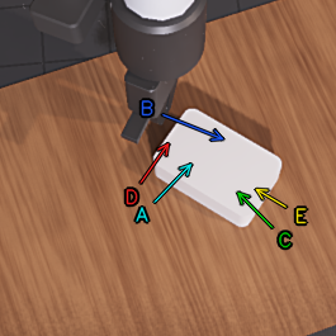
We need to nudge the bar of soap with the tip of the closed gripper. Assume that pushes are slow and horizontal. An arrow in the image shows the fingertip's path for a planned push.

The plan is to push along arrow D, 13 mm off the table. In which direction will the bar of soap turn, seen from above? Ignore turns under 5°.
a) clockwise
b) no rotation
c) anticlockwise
a

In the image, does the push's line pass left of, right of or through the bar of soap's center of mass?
Left of it

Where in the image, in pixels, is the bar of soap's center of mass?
[216, 167]

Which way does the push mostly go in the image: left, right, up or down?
up

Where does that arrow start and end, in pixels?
From [140, 182] to [167, 144]
